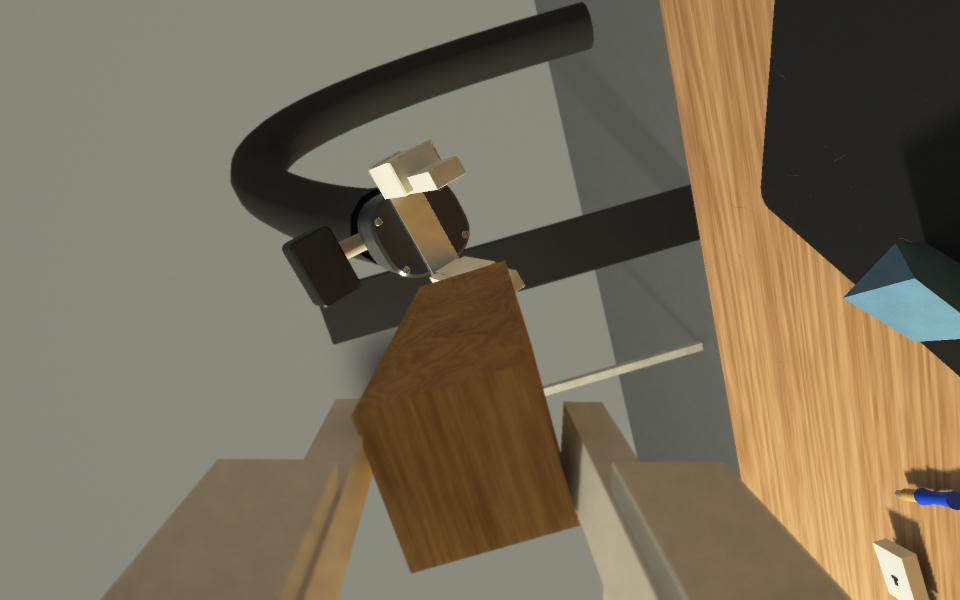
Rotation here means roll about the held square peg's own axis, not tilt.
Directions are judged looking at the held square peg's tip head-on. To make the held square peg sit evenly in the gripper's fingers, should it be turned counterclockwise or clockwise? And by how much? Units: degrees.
Counterclockwise, 19 deg
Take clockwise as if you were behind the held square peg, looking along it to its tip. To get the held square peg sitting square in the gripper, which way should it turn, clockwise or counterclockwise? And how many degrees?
Clockwise, 19 deg
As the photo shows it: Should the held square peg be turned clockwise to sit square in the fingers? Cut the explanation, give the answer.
Yes
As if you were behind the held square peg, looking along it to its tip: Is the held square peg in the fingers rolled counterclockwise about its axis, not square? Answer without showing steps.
Yes
